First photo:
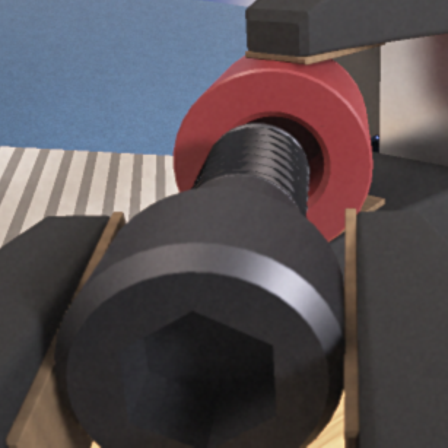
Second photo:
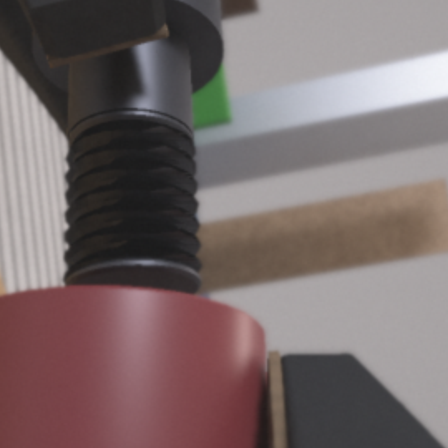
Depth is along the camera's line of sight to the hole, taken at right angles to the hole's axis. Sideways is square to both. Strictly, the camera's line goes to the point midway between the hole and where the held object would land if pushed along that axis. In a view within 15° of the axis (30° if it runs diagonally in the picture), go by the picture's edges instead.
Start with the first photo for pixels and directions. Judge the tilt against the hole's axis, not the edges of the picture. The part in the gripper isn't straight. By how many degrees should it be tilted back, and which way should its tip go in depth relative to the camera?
3°, tip away from the camera

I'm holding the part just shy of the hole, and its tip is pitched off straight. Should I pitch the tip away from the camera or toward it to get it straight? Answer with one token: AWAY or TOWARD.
AWAY

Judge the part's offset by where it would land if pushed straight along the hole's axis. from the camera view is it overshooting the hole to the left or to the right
to the left

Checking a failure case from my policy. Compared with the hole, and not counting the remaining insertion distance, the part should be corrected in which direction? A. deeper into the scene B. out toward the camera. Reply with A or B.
A

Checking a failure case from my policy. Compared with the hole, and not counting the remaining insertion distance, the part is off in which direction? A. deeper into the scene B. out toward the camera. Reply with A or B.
B

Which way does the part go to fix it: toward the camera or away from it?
Away from the camera, 0.8 mm.

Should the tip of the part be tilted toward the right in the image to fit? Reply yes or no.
yes
